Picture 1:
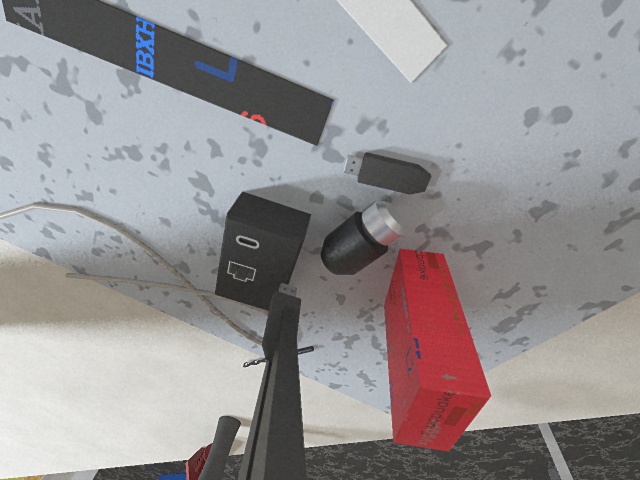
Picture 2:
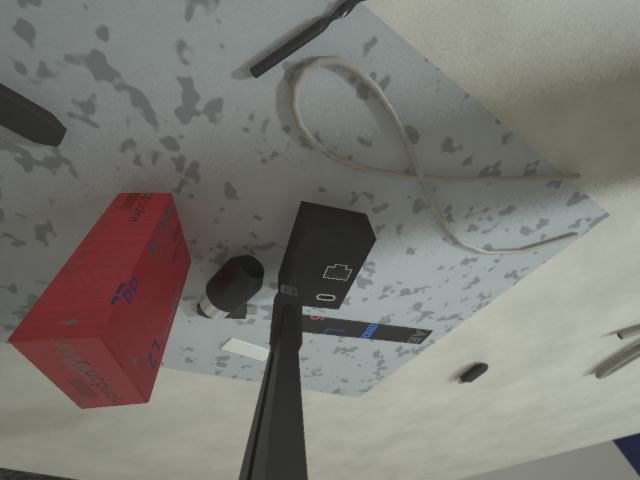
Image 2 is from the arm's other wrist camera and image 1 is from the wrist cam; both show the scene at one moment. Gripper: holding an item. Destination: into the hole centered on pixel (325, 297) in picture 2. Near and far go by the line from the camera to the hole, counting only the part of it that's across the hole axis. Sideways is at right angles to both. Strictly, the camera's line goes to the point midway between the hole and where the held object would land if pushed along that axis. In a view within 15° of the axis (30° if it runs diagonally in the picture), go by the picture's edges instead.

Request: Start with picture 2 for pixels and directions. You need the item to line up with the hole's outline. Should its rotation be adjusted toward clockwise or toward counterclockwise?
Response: It should be adjusted toward counterclockwise.

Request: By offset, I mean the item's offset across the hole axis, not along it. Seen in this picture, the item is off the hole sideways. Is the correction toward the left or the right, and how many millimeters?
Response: Toward the right, 18.3 mm

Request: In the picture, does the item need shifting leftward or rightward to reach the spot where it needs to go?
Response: It needs shifting rightward.

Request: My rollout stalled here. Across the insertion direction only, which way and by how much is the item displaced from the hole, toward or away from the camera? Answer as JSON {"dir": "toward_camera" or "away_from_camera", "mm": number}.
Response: {"dir": "toward_camera", "mm": 19.8}

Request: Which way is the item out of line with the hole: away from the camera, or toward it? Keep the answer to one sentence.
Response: It is out of line toward the camera.
